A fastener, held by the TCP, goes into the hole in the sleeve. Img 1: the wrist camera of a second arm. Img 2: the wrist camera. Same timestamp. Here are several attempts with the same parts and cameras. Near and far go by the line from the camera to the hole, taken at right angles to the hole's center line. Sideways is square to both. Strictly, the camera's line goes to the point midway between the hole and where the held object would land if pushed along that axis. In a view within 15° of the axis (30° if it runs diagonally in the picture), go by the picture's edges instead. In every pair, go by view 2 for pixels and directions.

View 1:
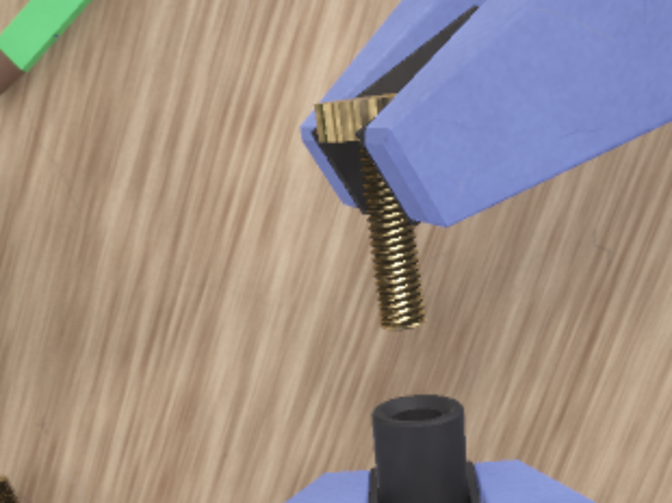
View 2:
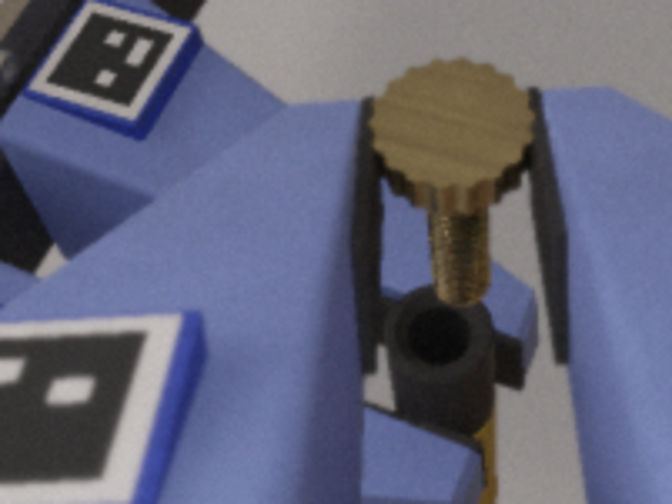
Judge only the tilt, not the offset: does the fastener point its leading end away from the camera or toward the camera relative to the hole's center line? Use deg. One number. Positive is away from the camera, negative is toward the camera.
-3
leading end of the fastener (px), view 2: (461, 282)
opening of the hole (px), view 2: (438, 330)
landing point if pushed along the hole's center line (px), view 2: (464, 329)
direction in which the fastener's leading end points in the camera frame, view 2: [0.04, 0.62, 0.78]

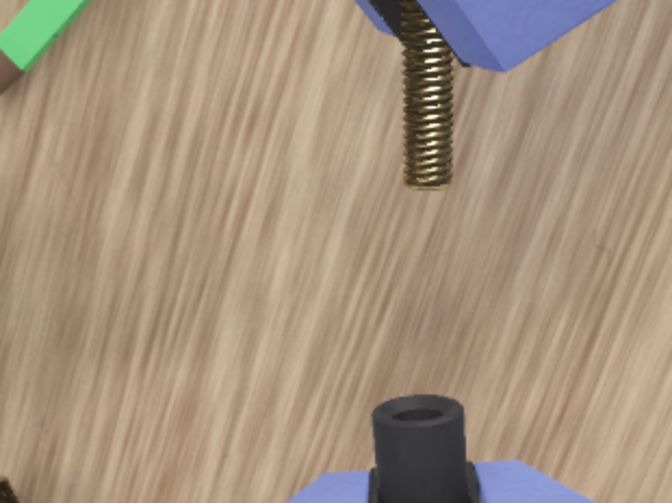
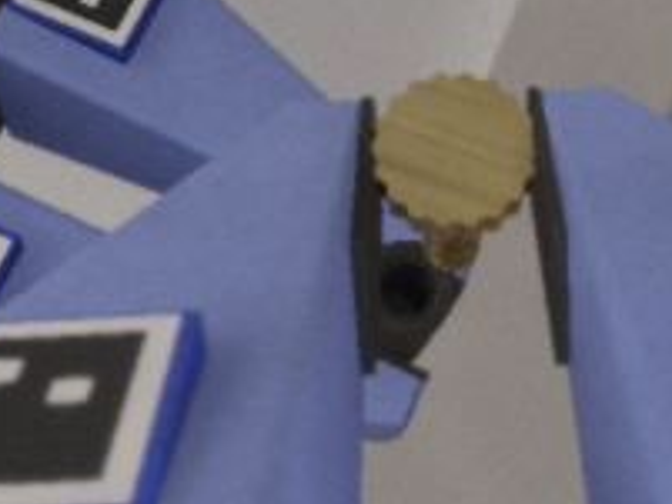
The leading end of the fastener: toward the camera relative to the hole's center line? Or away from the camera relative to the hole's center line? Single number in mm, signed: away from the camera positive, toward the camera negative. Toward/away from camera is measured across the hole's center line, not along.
-3
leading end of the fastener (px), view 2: (451, 244)
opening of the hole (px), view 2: (409, 285)
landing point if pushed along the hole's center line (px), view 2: (409, 311)
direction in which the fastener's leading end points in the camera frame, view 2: [0.00, 0.40, 0.92]

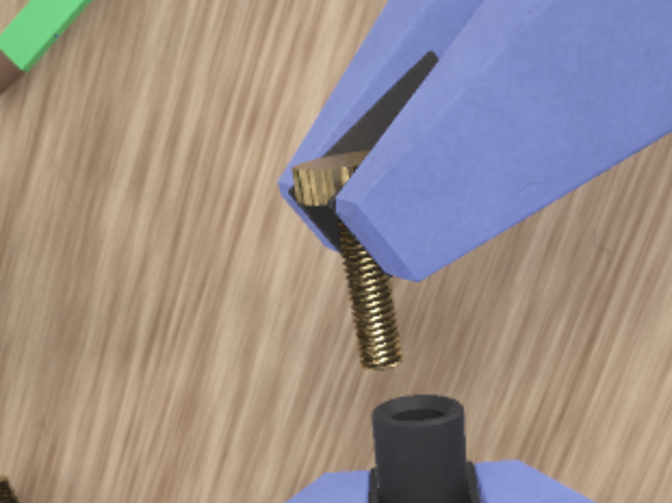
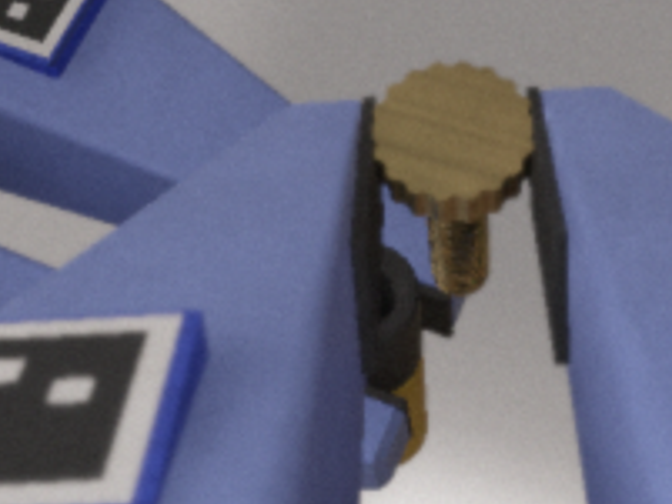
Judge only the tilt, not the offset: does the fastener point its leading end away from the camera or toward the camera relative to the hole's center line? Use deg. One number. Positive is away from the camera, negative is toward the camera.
-5
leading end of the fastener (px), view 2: (460, 271)
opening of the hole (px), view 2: (362, 292)
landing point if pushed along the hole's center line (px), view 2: (460, 284)
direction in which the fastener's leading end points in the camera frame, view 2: [0.04, 0.56, 0.83]
